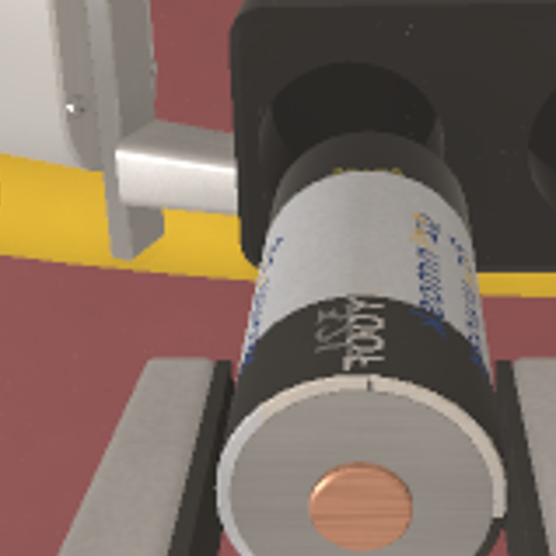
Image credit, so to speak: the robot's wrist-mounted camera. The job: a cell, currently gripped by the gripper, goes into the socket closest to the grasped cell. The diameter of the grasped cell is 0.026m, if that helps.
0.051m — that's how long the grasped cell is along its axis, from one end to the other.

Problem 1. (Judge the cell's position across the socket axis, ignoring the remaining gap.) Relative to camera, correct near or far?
Near

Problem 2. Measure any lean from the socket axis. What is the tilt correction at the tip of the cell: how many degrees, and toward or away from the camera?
2° away from the camera

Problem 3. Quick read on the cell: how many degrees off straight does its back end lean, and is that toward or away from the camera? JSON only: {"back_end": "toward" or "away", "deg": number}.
{"back_end": "away", "deg": 2}

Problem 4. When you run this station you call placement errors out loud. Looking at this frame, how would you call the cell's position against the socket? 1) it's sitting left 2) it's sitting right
2

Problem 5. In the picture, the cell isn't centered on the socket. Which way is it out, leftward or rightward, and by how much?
Rightward, 3 mm

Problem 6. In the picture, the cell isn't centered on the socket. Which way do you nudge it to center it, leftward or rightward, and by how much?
Leftward, 3 mm
